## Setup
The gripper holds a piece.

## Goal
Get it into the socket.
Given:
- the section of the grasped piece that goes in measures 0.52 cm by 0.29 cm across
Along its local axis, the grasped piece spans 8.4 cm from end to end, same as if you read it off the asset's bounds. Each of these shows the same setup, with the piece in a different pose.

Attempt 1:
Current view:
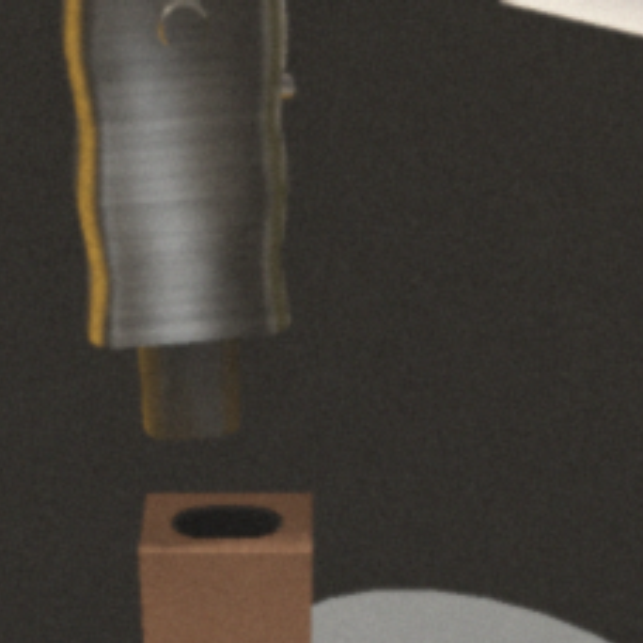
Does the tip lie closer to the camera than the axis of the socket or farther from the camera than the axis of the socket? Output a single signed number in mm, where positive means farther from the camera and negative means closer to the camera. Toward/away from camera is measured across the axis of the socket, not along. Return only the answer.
-3.8

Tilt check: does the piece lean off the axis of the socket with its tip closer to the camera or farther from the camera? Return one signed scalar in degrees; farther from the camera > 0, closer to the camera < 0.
5

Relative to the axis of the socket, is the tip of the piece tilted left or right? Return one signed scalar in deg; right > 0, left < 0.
0

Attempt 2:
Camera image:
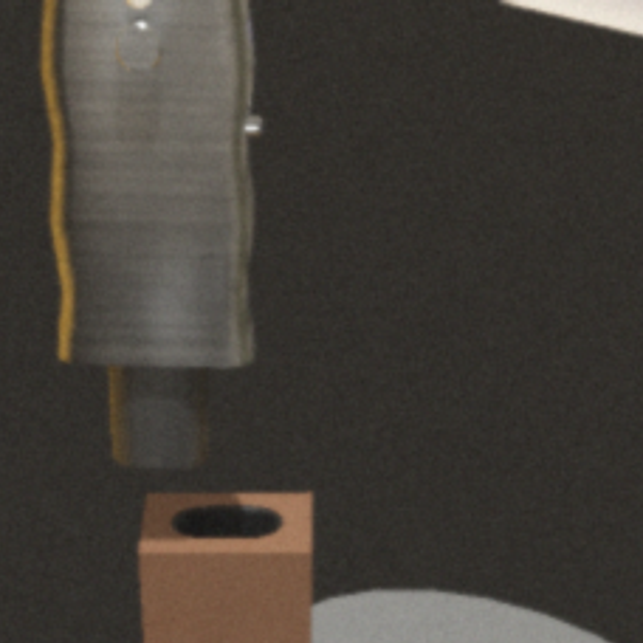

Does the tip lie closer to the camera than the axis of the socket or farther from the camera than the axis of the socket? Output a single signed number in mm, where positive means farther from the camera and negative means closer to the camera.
-2.1

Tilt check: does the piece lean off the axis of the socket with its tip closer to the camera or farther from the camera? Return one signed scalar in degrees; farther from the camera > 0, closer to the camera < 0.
-2

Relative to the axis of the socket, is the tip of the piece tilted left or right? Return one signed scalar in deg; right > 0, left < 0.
-1
